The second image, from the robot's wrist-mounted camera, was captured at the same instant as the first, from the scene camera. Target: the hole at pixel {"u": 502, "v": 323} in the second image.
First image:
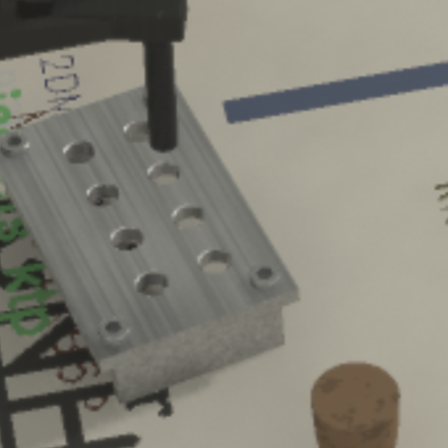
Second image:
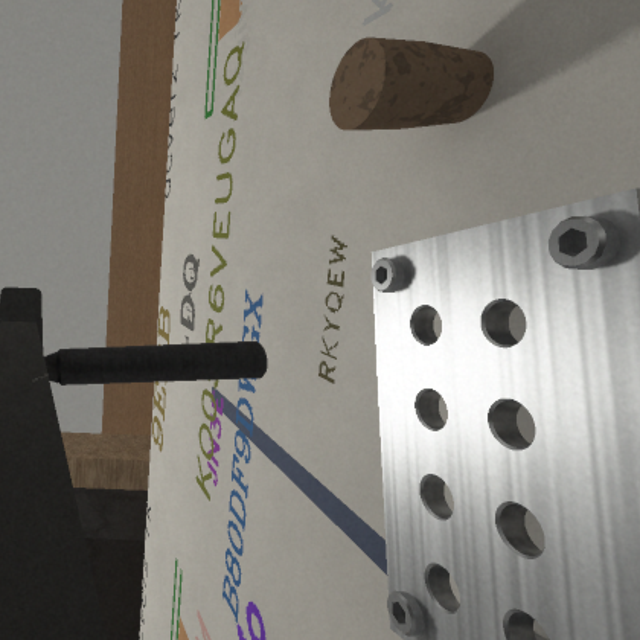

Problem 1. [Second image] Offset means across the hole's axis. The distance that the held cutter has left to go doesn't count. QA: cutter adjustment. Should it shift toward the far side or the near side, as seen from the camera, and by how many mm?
Near side, 8.4 mm
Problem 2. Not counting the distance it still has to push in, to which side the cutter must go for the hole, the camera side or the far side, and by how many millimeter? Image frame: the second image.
To the camera side, 8.4 mm.
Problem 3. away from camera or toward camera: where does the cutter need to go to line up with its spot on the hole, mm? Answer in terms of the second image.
toward camera, 8.4 mm
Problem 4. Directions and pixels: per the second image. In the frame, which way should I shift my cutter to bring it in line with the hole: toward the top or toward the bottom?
top
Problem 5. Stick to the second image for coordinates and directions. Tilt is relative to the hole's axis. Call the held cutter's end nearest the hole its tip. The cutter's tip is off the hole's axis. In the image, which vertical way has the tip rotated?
Up
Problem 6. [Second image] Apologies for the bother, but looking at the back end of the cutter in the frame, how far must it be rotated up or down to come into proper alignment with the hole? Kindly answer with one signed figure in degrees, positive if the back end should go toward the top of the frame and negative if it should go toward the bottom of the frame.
+4°
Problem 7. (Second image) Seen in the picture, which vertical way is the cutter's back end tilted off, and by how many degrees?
Down, 4°
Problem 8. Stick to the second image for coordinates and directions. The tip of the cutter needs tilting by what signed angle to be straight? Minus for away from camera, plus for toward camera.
-4°
